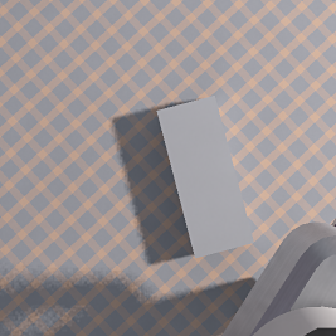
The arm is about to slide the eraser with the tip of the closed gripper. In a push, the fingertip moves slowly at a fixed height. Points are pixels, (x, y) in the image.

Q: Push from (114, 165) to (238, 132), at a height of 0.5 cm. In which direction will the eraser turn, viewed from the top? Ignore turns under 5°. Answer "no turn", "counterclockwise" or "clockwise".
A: clockwise
